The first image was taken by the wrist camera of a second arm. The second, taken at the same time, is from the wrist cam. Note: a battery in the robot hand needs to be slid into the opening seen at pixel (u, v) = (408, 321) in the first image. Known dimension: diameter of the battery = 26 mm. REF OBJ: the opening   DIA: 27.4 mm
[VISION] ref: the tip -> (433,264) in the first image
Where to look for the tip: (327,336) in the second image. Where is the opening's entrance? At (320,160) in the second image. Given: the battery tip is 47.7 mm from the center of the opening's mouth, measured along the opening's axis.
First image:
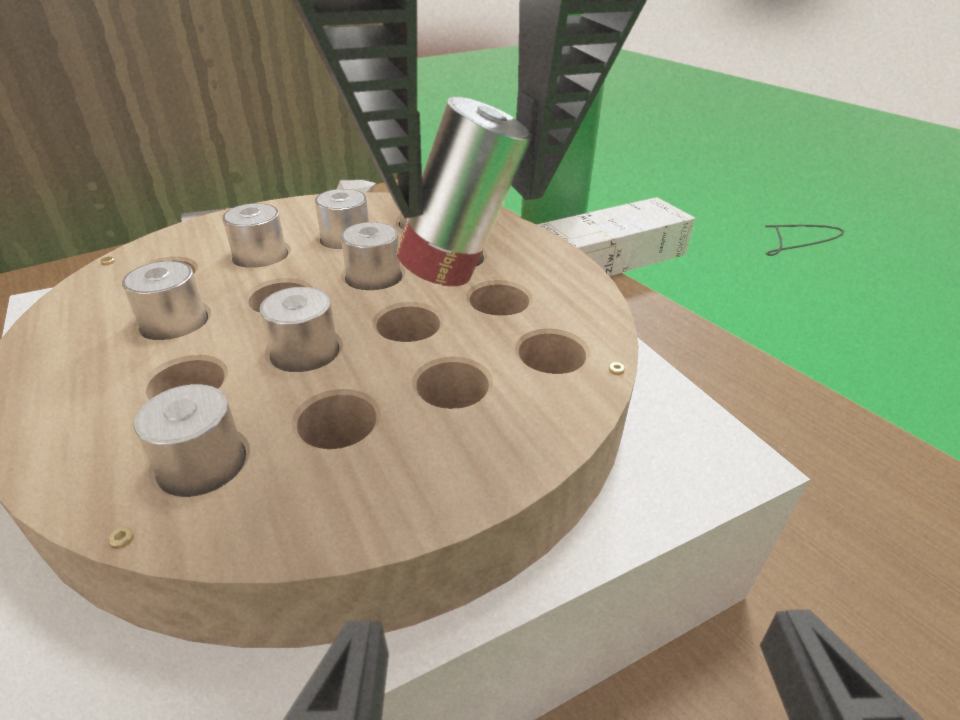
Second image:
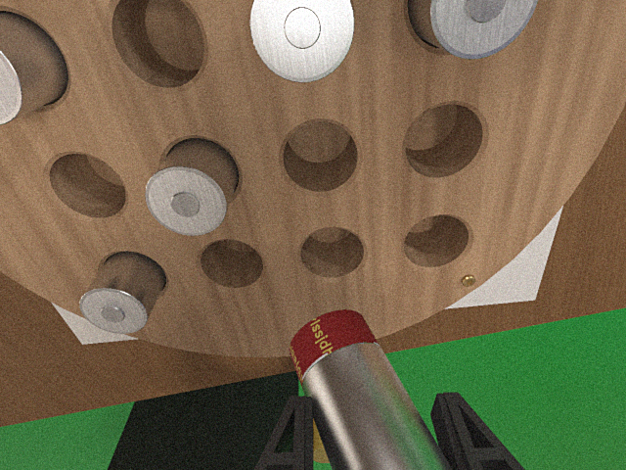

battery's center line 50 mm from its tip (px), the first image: (491,116)
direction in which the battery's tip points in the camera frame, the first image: [-0.37, 0.75, 0.55]
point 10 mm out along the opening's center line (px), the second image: (321,172)
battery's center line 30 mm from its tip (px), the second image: (371,429)
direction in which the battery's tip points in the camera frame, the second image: [-0.35, -0.61, 0.71]
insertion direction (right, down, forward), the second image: [-0.01, -0.57, 0.82]
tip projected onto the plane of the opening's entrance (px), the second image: (322,247)
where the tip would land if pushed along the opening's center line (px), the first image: (437,375)

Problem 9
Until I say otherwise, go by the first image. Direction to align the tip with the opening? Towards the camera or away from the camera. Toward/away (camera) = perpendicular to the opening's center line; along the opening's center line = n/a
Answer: away

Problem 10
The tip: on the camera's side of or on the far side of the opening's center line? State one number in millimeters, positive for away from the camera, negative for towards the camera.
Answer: -37.8

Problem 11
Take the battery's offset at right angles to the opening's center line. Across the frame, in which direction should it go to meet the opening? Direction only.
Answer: left

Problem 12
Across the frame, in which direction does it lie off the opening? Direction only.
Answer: right

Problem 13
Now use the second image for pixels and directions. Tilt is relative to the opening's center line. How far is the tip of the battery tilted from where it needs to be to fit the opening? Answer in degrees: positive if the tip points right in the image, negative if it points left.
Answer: -19°
